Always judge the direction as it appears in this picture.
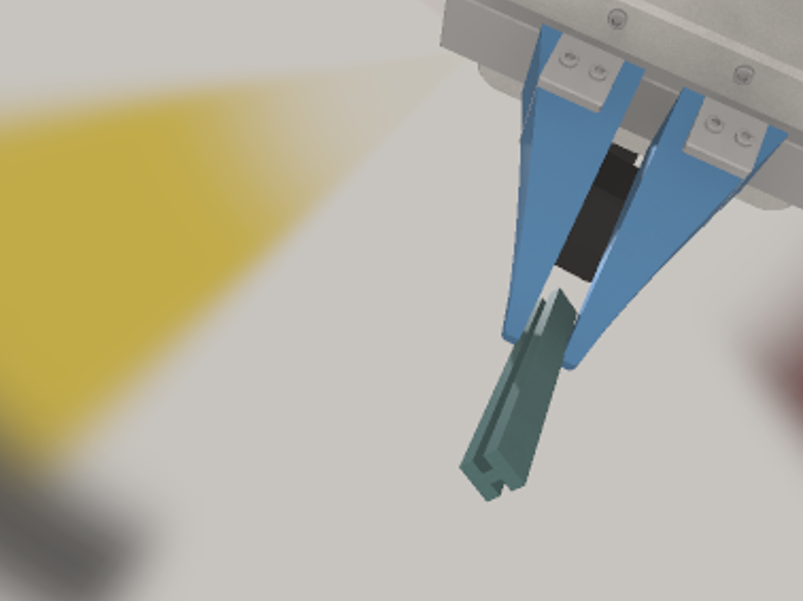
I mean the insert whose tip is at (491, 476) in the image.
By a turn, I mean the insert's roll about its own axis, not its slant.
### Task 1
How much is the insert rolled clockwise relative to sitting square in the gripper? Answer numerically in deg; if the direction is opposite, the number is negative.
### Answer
+31.4
